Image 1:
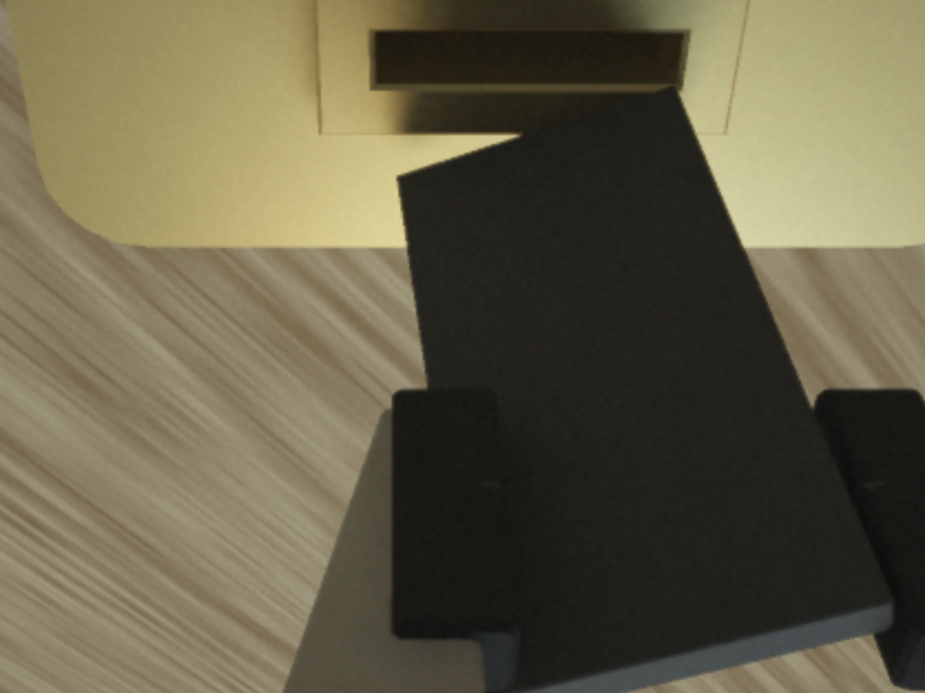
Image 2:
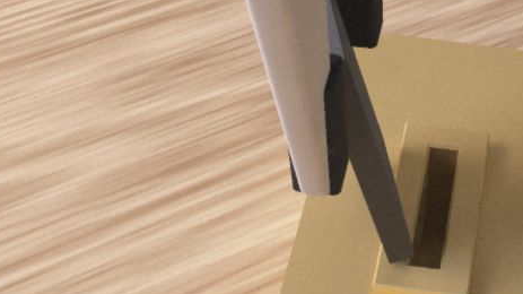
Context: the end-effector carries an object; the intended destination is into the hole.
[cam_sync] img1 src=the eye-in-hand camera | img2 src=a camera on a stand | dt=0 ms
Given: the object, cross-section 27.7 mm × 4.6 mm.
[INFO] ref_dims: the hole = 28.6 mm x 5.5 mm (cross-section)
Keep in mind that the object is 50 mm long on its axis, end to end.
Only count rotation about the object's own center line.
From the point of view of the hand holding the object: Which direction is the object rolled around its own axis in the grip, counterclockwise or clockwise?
Counterclockwise
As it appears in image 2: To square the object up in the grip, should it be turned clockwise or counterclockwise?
Clockwise
